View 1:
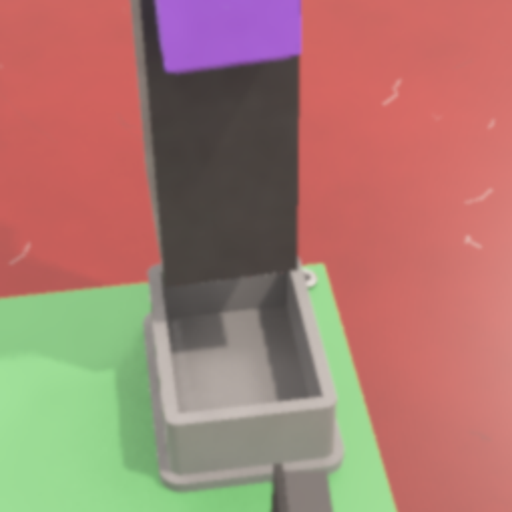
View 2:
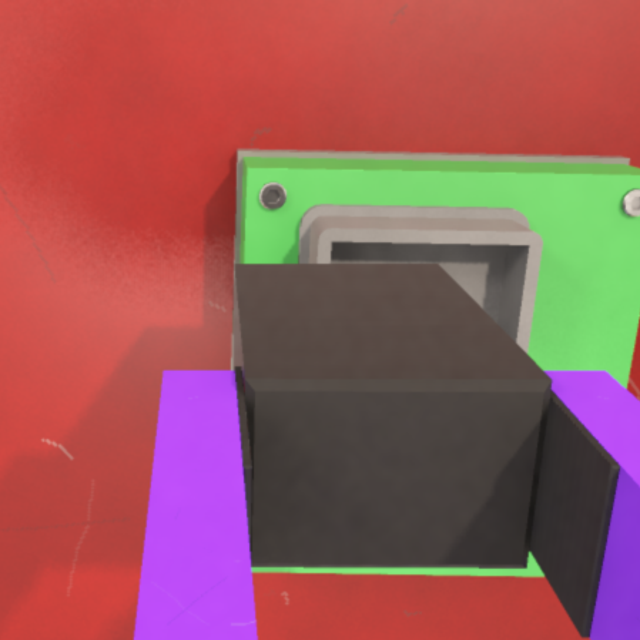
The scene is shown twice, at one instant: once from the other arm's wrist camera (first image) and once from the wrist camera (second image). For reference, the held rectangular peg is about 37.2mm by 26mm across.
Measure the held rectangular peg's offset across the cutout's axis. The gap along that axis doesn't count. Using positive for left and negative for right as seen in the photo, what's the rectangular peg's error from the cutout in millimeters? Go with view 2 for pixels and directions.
+20 mm
